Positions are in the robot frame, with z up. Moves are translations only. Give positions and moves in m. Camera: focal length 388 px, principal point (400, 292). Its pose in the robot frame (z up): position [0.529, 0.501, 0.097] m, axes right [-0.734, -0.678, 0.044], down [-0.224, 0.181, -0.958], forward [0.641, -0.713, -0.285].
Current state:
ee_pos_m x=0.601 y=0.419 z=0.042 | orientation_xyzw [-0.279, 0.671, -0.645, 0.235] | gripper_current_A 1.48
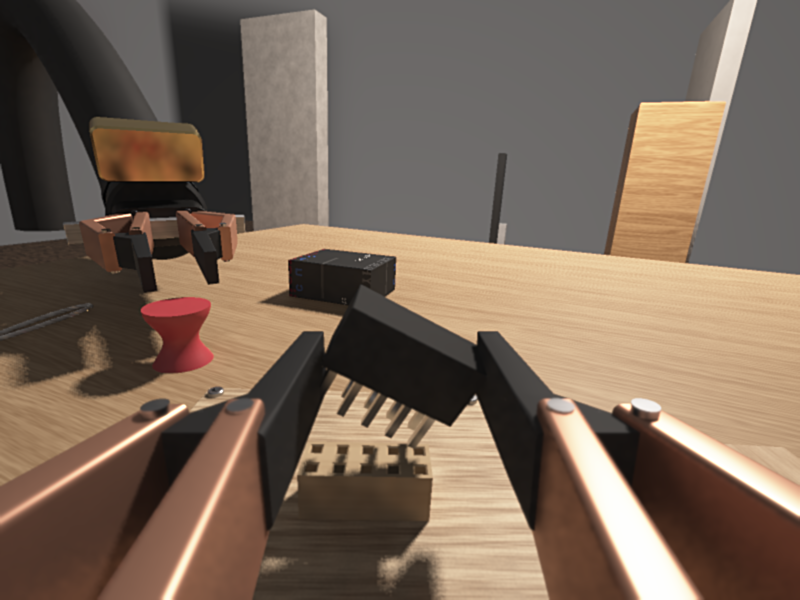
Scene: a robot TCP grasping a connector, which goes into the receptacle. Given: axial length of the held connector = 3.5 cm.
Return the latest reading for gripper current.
1.48 A
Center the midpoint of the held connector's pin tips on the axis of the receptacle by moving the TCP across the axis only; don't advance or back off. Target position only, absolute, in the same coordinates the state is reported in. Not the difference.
x=0.596 y=0.423 z=0.042
